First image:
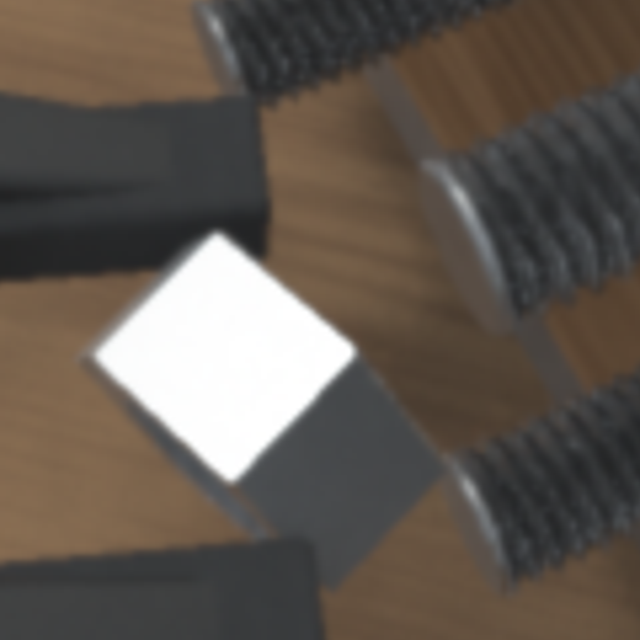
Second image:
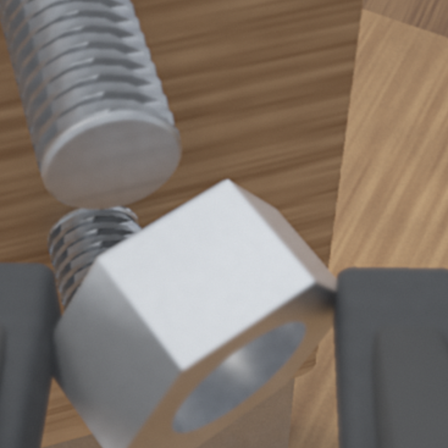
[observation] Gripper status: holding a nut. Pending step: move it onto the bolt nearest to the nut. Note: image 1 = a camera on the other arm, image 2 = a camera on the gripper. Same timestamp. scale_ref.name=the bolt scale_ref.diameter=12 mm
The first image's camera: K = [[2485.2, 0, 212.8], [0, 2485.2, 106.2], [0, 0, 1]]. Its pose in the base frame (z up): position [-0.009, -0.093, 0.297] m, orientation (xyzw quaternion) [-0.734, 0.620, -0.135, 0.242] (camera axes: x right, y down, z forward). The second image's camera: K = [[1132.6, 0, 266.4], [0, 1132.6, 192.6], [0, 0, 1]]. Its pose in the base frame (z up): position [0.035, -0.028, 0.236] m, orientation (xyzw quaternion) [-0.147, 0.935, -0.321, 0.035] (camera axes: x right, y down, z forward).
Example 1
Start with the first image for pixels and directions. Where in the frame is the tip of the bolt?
(457, 251)
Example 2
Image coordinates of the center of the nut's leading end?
(316, 350)
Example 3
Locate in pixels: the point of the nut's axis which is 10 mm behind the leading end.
(200, 470)
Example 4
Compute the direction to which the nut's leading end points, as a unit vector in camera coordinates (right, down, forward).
[0.69, -0.69, 0.19]
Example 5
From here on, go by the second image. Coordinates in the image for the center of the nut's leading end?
(161, 277)
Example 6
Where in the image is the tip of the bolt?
(114, 166)
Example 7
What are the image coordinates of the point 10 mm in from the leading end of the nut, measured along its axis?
(238, 376)
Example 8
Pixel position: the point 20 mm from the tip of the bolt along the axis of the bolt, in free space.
(179, 377)
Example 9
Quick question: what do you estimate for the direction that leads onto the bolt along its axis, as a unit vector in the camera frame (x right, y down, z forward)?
[-0.31, -0.76, 0.57]
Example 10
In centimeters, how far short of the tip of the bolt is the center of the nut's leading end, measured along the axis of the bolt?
1.01 cm
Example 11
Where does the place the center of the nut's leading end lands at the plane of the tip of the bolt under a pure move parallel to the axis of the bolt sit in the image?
(129, 178)
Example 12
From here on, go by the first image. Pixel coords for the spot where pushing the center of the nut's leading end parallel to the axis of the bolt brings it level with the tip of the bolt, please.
(467, 282)
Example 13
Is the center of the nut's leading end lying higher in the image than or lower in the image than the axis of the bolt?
lower
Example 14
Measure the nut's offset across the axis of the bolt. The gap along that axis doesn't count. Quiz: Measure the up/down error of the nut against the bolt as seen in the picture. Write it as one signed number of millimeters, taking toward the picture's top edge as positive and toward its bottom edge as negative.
-1.9 mm
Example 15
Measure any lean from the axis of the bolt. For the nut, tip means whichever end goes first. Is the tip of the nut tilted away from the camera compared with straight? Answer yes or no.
yes
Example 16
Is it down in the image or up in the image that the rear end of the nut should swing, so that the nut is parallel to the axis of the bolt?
up
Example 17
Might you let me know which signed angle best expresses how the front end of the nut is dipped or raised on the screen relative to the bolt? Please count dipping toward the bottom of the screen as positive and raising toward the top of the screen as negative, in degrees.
-21°
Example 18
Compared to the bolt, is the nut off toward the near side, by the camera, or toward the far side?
Toward the far side, 1.3 mm.
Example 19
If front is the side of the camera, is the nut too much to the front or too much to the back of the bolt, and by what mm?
Too much to the back, 1.3 mm.
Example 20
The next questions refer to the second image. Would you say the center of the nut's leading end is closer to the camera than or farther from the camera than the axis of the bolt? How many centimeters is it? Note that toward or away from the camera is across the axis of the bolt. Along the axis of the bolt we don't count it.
farther, 0.22 cm
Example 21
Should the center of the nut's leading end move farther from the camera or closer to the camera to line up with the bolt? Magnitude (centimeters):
closer, 0.22 cm
